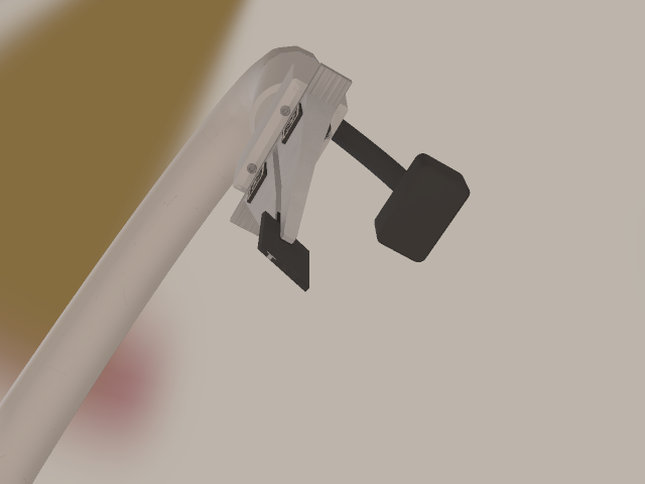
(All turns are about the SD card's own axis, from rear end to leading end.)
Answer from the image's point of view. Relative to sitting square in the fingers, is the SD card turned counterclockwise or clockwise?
clockwise
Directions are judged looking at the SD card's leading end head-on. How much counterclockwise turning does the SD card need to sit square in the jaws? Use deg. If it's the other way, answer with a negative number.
16
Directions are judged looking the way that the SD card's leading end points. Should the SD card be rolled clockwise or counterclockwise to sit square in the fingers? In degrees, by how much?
16 degrees clockwise
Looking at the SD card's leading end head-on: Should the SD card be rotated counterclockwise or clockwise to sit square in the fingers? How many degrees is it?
16 degrees counterclockwise
